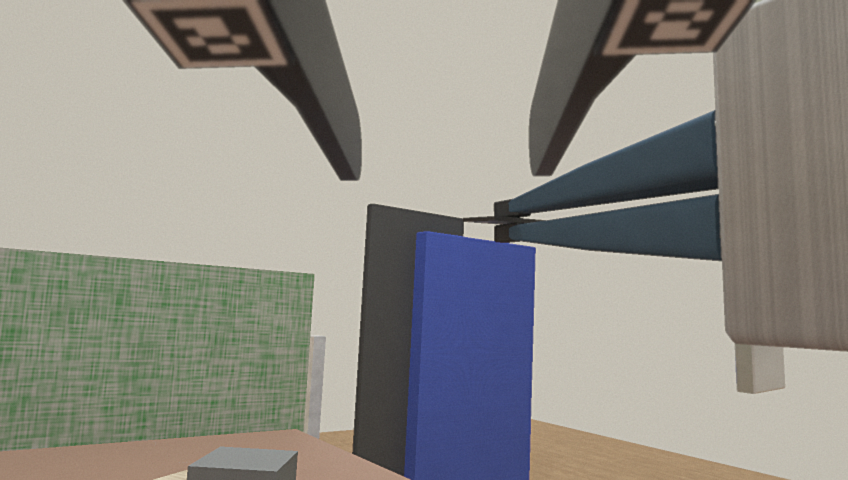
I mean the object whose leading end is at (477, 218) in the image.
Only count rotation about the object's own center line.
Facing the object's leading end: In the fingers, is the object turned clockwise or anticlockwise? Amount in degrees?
4° clockwise
